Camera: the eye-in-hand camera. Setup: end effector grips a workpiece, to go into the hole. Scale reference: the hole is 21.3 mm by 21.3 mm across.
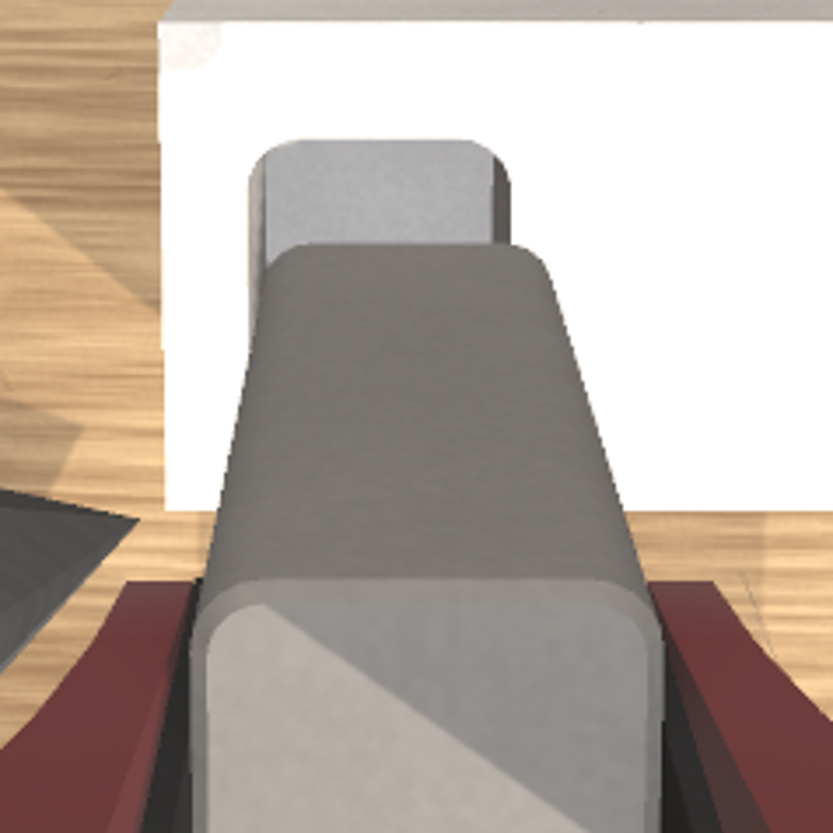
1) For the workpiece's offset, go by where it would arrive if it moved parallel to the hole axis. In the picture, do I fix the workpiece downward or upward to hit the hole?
Fix it downward in the picture.

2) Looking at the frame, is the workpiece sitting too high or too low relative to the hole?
Too high

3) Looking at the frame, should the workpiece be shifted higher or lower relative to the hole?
Lower

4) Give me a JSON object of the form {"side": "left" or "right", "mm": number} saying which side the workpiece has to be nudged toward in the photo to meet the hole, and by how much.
{"side": "left", "mm": 1.8}

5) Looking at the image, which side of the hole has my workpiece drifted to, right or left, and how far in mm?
Right, 1.8 mm
